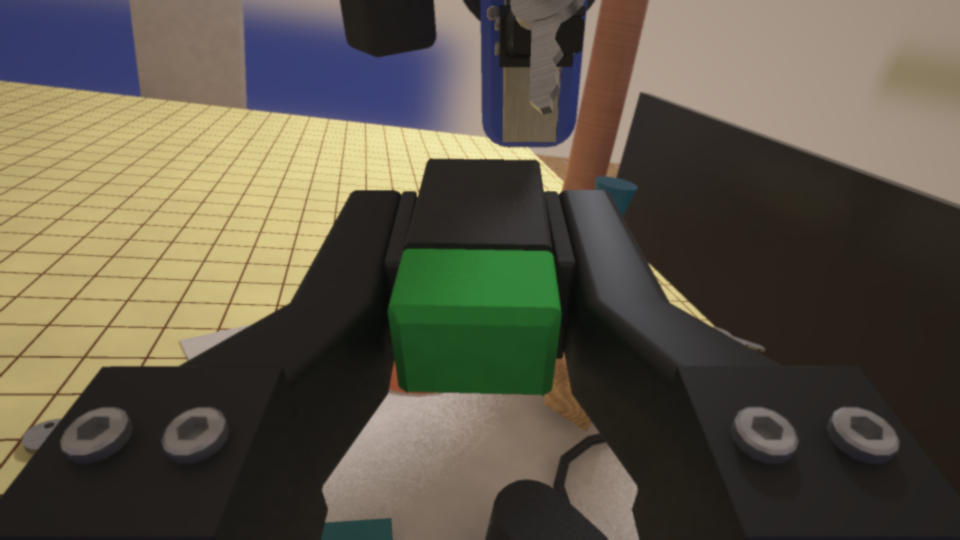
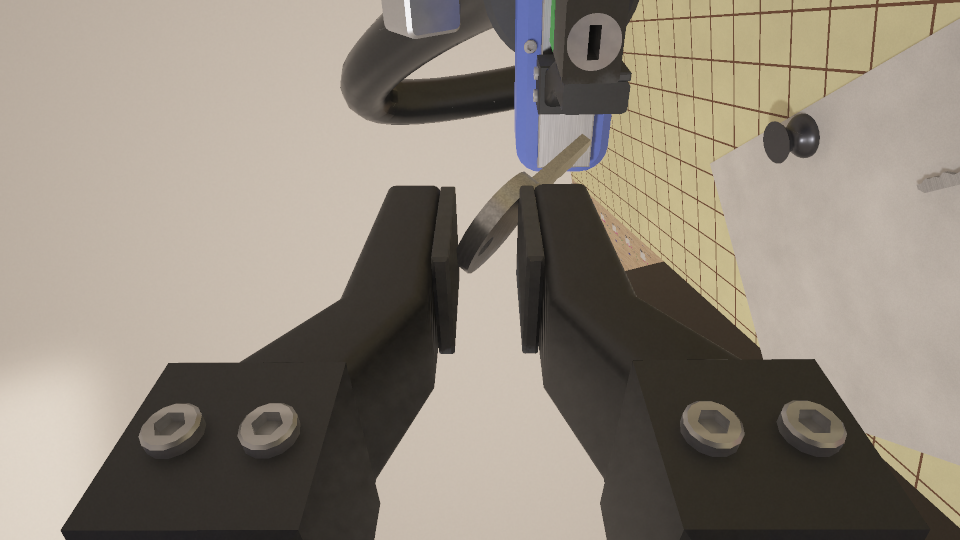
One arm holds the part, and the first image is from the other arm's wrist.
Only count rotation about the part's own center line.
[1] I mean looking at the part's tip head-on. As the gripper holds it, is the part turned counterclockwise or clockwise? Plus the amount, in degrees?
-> 24 deg counterclockwise
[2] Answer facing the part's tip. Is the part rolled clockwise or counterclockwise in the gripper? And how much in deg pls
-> 24 deg counterclockwise
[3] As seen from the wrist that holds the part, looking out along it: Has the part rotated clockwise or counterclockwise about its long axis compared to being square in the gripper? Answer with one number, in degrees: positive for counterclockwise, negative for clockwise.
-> -24
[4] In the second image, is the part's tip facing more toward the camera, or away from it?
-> away
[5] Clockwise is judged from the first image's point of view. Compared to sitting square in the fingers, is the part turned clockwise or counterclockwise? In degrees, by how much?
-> 24 deg counterclockwise
